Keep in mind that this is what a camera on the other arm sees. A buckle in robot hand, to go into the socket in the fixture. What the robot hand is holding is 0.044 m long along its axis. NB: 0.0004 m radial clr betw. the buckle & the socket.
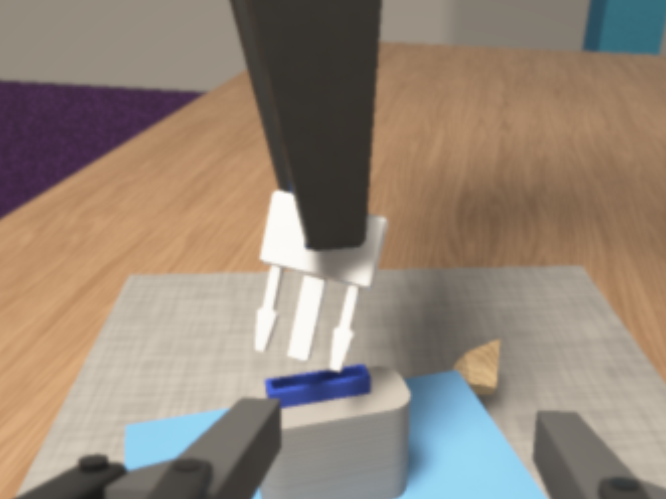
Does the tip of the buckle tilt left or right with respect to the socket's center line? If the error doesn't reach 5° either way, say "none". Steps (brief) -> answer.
Tip at (298, 359)
30 mm back along its center line: (321, 255)
If it were straight, that would be at (291, 262)
The difference has a component of 30.6 px right
At about 3.76 px/mm, that's 30.6 / 3.76 = 8.1 mm
Its top leans asin(8.1 / 30) = 16° that way, so its tip points left
Answer: left
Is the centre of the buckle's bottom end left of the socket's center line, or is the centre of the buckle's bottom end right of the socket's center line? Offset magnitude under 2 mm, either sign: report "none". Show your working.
Tip at (298, 359), socket at (318, 377)
Gap along the axis ≈ 13.1 mm
Pushed straight in, it lands at (301, 396)
Its miss has a component of 17.4 px left
Scale that way ≈ 3.33 px/mm
Offset = 17.4 / 3.33 = 5.2 mm
Answer: left
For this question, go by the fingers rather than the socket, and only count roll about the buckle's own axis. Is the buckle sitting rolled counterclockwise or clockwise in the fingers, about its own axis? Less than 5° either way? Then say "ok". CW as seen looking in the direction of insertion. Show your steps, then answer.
Across its tip, its midline runs from (256, 348) to (341, 370)
Square in the fingers, that would run from (254, 351) to (341, 366)
So it's rolled about 24° clockwise
Answer: clockwise
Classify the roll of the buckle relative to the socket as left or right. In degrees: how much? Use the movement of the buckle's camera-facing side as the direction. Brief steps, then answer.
Across its tip, its midline runs from (256, 348) to (341, 370)
Matched to the socket, that would run from (255, 351) to (340, 366)
So it's rolled about 28° left
Answer: left, 28°
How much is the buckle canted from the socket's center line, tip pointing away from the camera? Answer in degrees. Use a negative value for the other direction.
-22
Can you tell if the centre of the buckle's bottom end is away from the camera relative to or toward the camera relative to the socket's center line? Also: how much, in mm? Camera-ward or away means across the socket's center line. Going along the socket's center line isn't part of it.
toward, 9.3 mm
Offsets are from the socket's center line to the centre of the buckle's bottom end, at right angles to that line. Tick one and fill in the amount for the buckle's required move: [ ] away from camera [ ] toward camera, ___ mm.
Away from camera, 9.3 mm
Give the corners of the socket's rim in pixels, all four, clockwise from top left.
(270, 380), (360, 366), (365, 374), (272, 389)
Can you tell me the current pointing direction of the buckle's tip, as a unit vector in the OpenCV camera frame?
[-0.24, 0.95, 0.19]
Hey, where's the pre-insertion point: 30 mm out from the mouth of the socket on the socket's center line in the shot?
(312, 290)
